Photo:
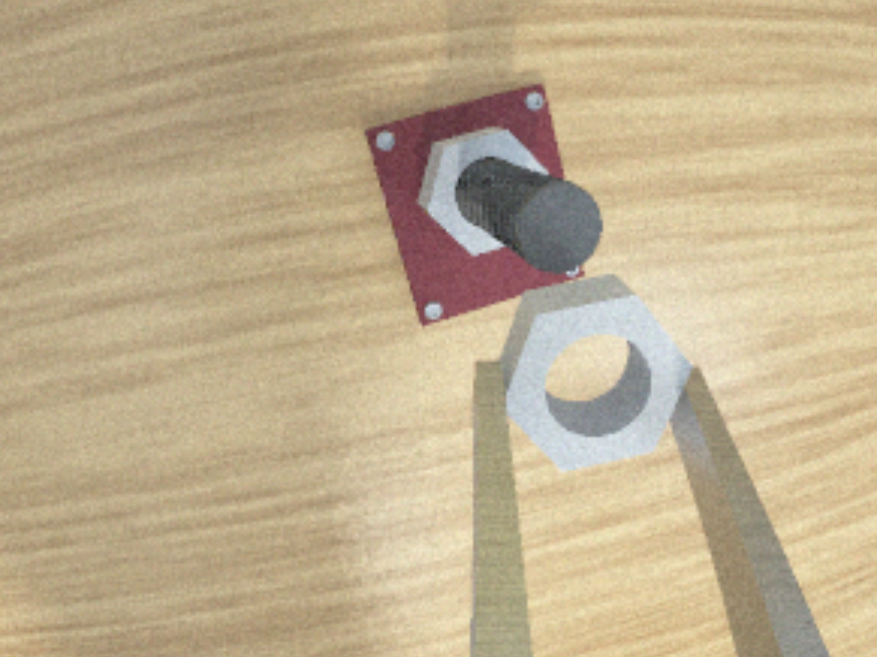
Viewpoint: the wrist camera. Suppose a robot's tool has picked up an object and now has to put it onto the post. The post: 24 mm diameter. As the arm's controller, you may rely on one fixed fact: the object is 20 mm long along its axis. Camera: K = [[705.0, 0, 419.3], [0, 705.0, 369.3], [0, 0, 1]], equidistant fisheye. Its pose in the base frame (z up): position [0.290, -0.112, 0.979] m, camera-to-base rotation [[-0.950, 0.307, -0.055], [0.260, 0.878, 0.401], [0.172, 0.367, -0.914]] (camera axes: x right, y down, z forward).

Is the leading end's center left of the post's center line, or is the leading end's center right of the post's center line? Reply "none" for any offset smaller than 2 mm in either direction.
right
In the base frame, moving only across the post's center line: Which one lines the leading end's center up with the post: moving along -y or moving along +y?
-y
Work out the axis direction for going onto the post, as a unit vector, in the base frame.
[0.00, 0.00, -1.00]
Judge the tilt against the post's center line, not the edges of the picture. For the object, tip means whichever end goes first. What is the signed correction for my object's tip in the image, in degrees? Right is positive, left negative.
-10°
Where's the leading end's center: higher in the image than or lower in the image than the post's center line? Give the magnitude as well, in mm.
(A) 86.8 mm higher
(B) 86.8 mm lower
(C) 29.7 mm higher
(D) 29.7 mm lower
D
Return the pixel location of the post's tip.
(561, 228)
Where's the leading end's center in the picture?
(580, 355)
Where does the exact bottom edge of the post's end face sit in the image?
(558, 271)
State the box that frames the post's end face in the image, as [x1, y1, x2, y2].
[519, 185, 601, 270]
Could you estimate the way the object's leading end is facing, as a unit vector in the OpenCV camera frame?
[0.01, -0.36, 0.93]
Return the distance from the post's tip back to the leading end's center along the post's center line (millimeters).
10.9
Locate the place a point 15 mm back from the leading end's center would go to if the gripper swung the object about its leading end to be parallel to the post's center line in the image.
(604, 378)
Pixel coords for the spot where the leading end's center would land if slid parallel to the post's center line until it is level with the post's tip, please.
(565, 341)
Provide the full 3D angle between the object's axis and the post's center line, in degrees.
11
